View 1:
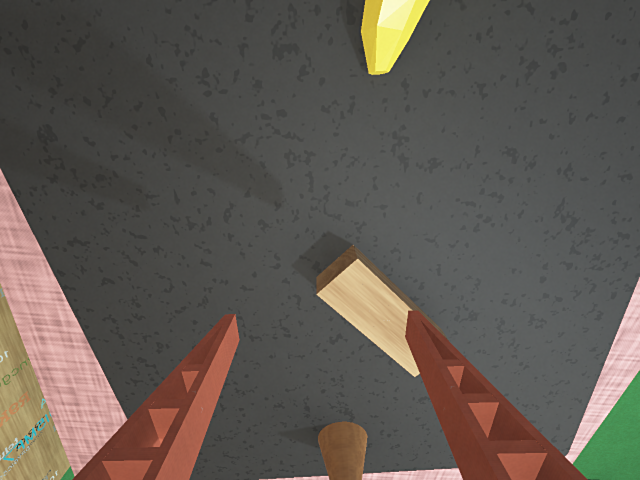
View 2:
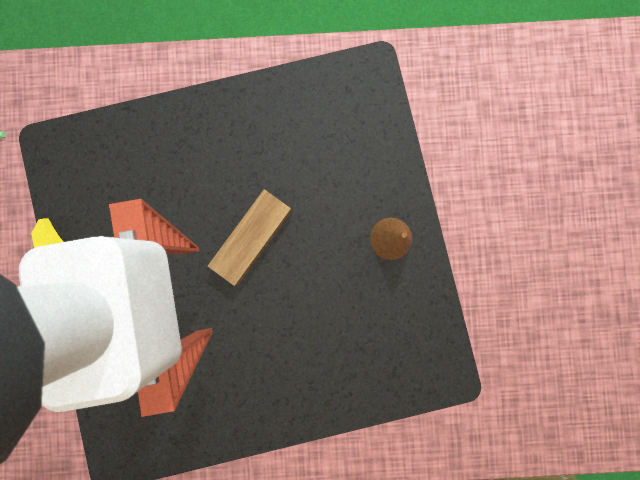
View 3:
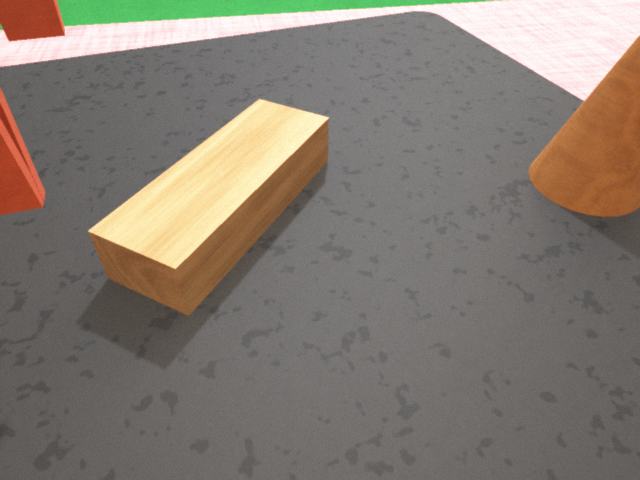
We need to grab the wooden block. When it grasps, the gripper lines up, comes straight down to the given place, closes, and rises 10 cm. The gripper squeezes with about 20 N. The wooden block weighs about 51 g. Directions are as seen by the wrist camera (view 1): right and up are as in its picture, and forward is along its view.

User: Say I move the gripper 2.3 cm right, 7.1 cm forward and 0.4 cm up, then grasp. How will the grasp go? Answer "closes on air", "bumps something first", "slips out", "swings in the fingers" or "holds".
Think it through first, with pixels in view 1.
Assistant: Open fingertips: (302, 288) and (407, 286)
Their height above the table: 1.2 cm
Way in: clear.
The fingers overlap it by 1.0 cm from their tips.
Width at the pads: 5.3 cm
Once gripped, the pads press on it about 10° from head-on.
Weight: about 51 g
Center of mass: (385, 313), 3.0 cm horizontally from the middle of where it's gripped
The pads can hold that.
Answer: holds

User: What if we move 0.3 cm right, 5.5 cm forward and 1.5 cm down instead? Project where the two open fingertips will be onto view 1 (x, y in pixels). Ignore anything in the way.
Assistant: (269, 323) and (384, 321)

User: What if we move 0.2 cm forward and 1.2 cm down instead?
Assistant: (238, 354) and (405, 351)

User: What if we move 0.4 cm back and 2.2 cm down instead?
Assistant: (234, 383) and (410, 380)

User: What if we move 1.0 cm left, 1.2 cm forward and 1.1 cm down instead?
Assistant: (222, 343) and (376, 340)

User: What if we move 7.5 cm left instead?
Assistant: (61, 327) and (230, 324)

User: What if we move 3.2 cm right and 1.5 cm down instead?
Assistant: (311, 363) and (481, 360)
